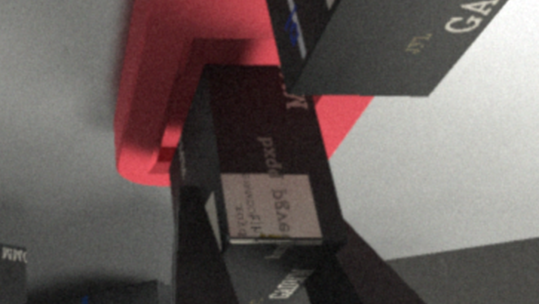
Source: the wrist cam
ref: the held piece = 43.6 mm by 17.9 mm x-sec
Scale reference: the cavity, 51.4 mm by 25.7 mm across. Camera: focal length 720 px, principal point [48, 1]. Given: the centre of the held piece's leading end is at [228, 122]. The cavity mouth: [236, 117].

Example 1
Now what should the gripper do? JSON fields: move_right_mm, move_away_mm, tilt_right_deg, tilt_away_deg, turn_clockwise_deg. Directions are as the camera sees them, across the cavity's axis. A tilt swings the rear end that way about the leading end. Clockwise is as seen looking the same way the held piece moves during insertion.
{"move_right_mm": 1.7, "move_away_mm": 1.6, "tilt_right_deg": 0, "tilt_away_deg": 0, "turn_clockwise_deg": 0}
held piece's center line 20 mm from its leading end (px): [244, 219]
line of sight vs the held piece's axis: 63 degrees
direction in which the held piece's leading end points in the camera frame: [0.01, -0.79, 0.61]
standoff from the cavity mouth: 1.9 mm
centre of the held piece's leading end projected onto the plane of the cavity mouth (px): [227, 114]
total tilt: 0 degrees
